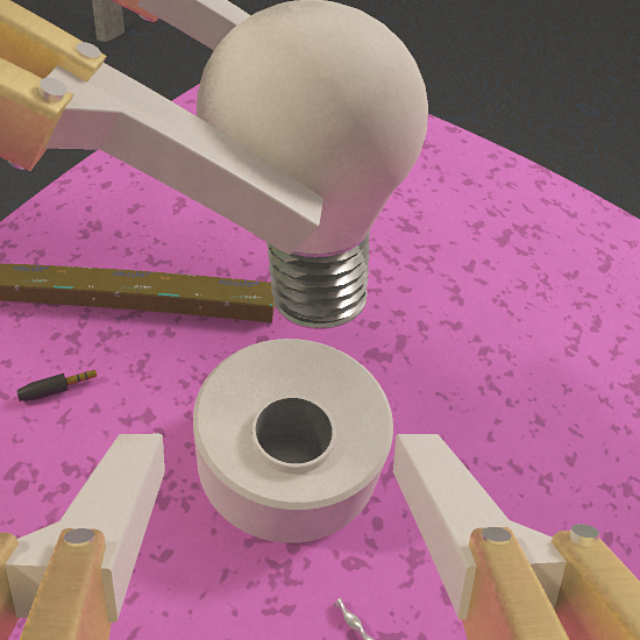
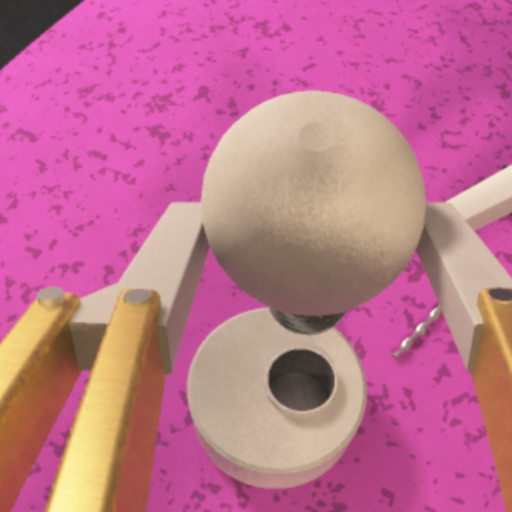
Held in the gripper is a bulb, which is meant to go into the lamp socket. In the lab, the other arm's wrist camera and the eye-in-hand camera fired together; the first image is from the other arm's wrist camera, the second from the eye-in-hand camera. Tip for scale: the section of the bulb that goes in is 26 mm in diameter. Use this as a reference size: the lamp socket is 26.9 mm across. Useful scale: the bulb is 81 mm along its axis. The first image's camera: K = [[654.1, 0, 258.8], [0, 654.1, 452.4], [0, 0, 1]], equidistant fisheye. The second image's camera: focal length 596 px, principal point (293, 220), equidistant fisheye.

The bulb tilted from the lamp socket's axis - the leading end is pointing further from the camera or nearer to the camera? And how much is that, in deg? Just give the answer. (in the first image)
Nearer, 4°
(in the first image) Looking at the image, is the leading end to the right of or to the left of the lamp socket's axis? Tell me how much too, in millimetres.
Right, 2.0 mm
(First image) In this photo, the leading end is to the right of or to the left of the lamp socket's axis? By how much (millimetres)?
Right, 2.0 mm
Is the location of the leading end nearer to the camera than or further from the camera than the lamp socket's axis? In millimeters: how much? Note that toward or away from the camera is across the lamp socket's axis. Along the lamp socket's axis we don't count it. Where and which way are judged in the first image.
Further, 3.2 mm
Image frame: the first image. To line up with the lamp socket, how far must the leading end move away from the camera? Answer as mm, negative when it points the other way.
-3.2
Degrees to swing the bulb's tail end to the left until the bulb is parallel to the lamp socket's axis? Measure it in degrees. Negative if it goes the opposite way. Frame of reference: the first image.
-8
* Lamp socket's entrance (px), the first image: (294, 429)
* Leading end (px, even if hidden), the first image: (320, 298)
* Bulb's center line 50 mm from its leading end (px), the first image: (313, 135)
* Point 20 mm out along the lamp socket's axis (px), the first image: (298, 397)
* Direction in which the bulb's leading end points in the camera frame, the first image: [0.09, 0.56, 0.82]
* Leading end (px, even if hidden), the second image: (307, 297)
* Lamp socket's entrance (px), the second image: (301, 379)
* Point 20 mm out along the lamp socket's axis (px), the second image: (306, 359)
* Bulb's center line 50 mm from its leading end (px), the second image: (312, 217)
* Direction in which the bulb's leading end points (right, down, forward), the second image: [0.00, 0.48, 0.88]
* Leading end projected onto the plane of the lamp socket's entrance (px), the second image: (293, 374)
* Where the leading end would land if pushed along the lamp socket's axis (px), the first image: (300, 422)
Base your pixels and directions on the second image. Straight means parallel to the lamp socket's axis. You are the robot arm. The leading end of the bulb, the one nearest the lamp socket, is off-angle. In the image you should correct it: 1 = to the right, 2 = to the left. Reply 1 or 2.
2
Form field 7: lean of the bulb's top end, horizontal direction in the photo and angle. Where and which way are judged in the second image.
Left, 2°
